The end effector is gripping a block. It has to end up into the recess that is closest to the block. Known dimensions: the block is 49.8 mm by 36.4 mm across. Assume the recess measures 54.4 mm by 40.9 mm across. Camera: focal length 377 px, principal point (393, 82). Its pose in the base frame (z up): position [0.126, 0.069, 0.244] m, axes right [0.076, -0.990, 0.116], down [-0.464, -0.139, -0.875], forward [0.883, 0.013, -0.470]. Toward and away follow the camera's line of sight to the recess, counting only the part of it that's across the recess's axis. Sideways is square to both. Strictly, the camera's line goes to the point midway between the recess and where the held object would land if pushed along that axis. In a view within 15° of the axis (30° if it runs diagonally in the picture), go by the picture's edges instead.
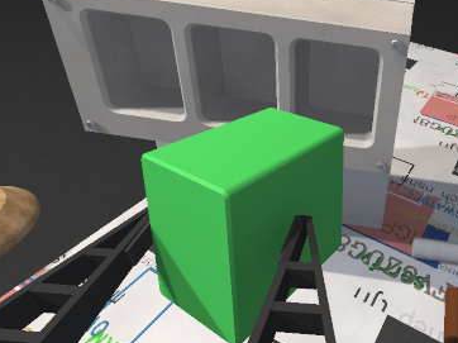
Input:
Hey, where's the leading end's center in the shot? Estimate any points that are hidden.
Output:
(305, 176)
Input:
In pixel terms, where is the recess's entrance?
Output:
(334, 97)
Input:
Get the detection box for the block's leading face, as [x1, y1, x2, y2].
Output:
[270, 108, 343, 245]
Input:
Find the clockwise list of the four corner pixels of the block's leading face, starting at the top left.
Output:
(270, 108), (343, 129), (340, 245), (274, 214)
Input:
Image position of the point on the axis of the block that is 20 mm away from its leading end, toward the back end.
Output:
(266, 201)
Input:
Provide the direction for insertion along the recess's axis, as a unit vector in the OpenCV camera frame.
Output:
[0.08, -0.46, 0.88]
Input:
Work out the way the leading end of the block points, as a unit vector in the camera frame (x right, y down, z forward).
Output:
[0.48, -0.22, 0.85]
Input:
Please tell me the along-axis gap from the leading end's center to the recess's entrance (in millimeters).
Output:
51
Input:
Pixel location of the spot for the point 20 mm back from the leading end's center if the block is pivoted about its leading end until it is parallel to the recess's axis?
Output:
(288, 216)
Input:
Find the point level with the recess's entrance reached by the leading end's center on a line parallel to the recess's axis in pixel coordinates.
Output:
(333, 107)
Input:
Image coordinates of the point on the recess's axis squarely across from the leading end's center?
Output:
(305, 163)
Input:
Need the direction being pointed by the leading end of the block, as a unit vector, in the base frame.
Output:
[0.89, -0.43, -0.15]
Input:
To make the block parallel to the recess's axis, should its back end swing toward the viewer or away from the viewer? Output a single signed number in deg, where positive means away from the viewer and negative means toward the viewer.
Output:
1
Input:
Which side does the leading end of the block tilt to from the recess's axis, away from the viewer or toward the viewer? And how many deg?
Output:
1° away
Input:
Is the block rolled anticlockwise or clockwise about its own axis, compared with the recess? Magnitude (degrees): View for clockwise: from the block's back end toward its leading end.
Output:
7° anticlockwise
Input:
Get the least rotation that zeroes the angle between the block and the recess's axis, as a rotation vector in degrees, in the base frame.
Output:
[0, -9, 26]
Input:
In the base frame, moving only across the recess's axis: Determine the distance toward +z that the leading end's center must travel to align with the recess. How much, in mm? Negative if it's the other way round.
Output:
6
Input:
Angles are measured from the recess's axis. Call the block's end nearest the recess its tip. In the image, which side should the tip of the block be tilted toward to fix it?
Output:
Left
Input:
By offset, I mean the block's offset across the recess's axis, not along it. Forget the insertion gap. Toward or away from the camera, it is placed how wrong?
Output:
Too far away from the camera
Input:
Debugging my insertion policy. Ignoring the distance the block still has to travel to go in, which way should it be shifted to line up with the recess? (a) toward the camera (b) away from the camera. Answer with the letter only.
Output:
a
